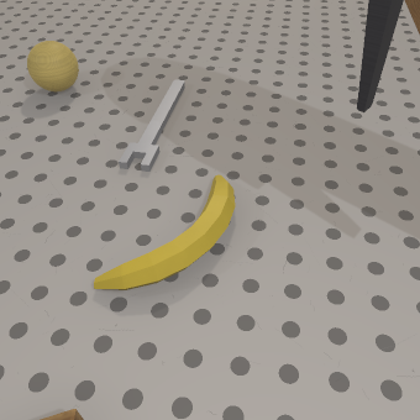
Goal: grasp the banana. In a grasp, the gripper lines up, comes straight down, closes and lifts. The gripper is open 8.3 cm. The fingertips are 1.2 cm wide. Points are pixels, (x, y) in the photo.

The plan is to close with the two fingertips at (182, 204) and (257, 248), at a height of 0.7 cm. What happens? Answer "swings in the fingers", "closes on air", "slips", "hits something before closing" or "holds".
holds
